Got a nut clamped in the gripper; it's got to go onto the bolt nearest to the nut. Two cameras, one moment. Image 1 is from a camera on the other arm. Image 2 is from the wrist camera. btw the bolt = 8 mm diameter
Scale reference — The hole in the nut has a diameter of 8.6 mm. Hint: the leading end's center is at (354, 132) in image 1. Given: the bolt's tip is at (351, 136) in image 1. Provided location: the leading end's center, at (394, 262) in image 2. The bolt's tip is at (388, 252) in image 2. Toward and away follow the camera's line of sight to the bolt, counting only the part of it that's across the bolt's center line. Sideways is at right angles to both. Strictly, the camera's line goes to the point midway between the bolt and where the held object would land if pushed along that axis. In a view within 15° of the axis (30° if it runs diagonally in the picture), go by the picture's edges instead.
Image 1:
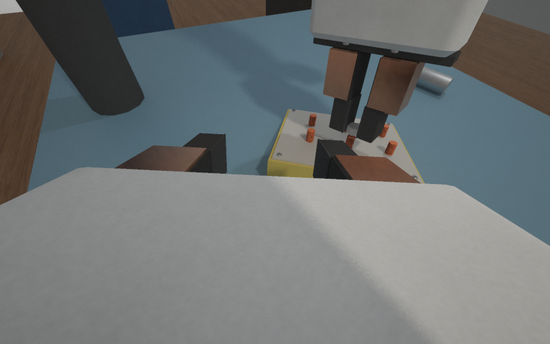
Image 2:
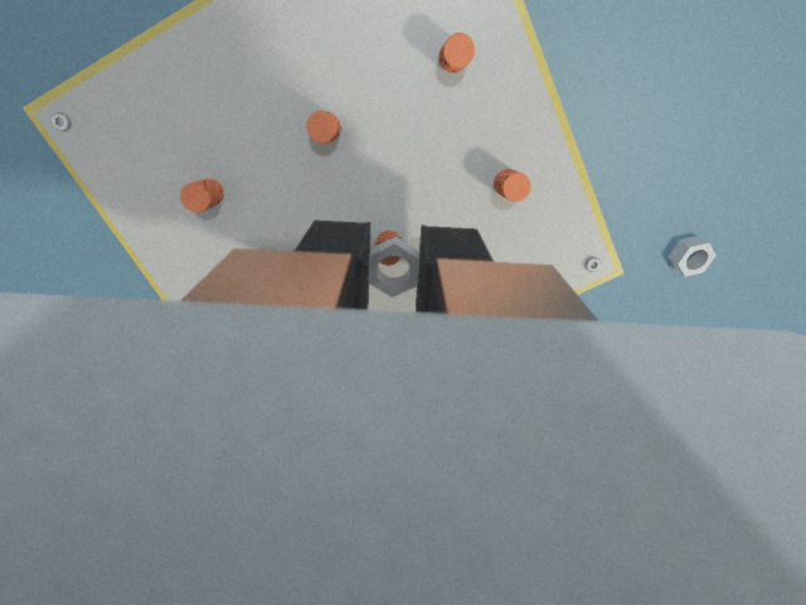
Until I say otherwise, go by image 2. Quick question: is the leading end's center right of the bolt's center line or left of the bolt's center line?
Right
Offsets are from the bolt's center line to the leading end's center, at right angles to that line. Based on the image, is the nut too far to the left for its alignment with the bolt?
No
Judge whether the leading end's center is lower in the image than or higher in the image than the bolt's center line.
Lower
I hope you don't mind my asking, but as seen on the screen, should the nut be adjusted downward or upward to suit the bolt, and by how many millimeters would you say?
Upward, 1.5 mm
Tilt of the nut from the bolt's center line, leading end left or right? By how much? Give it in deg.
Right, 1.3°
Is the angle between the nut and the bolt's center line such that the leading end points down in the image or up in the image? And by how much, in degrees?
Up, 4.3°
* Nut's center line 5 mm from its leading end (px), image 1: (355, 127)
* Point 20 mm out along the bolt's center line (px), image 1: (358, 116)
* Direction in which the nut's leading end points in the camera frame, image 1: [-0.01, 0.76, 0.65]
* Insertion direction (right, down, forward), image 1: [-0.07, 0.79, 0.61]
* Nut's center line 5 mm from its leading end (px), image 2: (393, 269)
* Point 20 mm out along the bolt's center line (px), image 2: (387, 272)
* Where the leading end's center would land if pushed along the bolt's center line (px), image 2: (394, 258)
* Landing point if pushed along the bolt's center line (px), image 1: (352, 137)
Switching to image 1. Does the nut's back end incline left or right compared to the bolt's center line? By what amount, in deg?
Left, 2.3°
